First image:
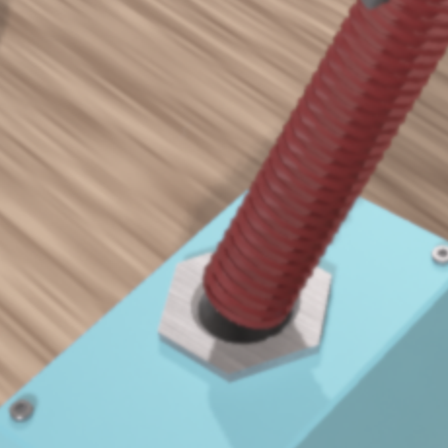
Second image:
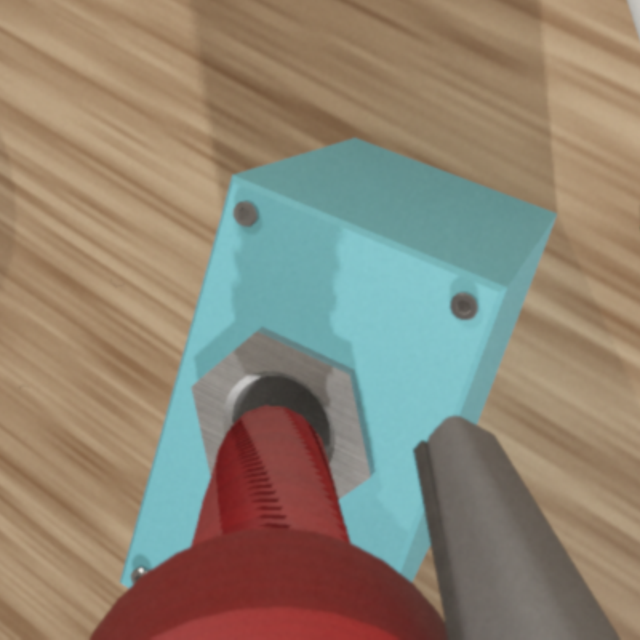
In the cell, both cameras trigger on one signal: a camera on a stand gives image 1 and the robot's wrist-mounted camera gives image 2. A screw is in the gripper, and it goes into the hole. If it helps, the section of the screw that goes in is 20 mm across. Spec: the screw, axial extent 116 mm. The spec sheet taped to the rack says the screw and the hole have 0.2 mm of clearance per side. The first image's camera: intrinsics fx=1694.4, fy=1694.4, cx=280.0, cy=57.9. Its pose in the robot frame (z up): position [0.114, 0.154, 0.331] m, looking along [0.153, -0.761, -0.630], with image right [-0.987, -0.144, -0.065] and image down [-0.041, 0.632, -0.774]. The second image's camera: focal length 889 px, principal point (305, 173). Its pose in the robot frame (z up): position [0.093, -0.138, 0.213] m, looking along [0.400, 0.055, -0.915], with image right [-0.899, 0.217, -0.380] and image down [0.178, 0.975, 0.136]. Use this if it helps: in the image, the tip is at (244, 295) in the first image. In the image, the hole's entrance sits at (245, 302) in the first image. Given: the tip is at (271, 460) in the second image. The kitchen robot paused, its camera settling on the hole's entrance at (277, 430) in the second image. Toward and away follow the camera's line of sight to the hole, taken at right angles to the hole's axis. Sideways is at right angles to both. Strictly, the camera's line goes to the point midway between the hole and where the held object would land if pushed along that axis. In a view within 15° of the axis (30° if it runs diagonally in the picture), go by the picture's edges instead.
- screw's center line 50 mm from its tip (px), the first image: (348, 115)
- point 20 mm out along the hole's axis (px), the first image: (237, 235)
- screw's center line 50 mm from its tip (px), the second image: (271, 545)
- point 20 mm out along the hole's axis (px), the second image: (228, 478)
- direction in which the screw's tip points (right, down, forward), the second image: [-0.04, 0.11, 0.99]
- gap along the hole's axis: 5.9 mm
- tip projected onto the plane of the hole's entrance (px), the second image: (284, 446)
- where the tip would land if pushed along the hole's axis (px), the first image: (246, 314)
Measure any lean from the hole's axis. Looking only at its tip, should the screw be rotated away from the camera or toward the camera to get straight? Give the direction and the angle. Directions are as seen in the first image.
Away from the camera, 2°
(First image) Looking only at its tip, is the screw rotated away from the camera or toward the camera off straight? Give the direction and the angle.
Toward the camera, 2°
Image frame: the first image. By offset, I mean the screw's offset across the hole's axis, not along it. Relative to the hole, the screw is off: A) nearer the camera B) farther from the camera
A
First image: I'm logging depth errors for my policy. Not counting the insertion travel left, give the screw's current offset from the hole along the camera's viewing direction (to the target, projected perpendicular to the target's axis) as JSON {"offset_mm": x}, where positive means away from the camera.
{"offset_mm": -3.4}
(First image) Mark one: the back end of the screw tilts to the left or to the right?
right
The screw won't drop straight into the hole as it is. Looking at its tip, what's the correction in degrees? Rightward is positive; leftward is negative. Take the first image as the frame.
+28°
